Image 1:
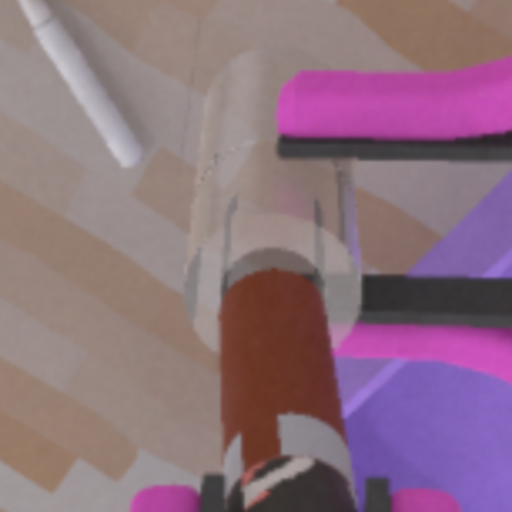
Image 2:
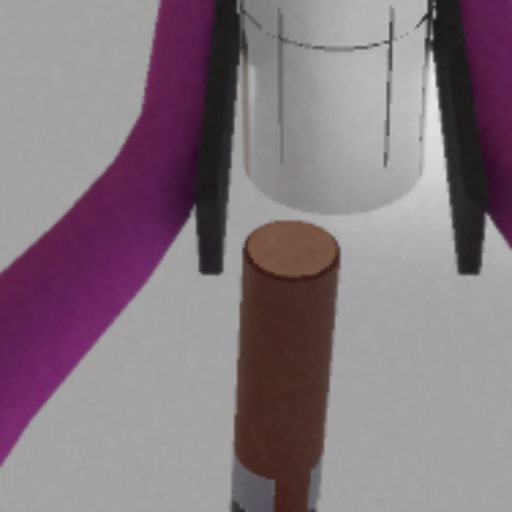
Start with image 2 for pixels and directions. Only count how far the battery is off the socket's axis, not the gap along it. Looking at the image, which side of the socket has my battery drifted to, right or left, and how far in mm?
Left, 4.3 mm

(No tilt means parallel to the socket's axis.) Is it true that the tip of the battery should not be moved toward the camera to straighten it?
No

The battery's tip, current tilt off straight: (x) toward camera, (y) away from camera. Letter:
y

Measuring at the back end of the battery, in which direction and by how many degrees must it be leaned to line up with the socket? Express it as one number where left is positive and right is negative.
-3°

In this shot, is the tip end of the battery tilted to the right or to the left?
It's tilted to the right.
